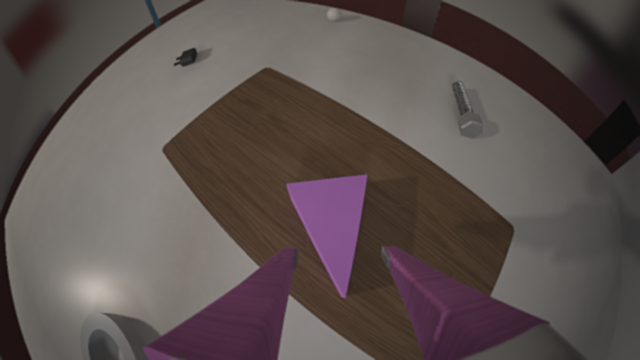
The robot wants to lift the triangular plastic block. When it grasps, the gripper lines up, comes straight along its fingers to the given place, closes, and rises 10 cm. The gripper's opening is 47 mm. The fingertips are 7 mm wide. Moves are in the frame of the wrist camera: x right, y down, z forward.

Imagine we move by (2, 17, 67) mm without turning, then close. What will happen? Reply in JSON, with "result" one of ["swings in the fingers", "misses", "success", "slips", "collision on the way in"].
{"result": "success"}
